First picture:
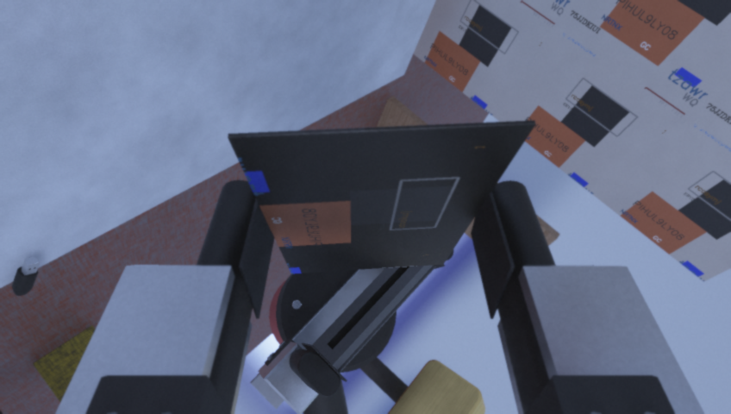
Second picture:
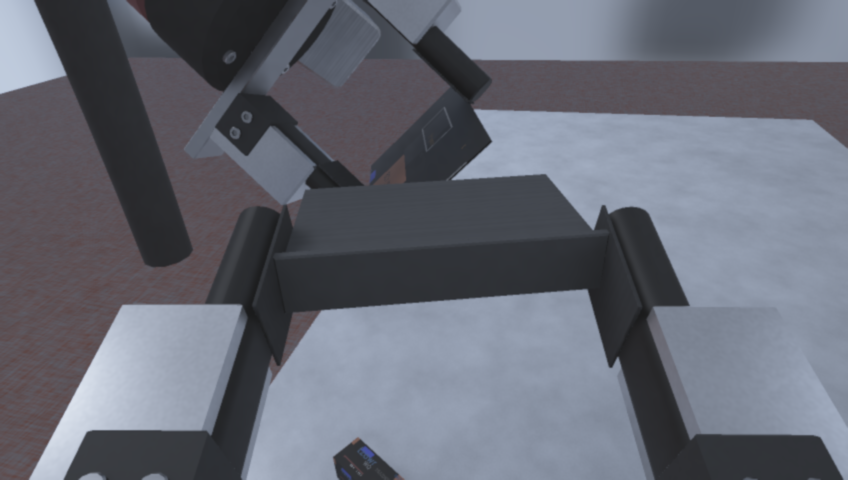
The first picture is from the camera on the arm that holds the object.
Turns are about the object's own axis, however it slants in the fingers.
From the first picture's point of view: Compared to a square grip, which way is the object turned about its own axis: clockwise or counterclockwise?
Counterclockwise
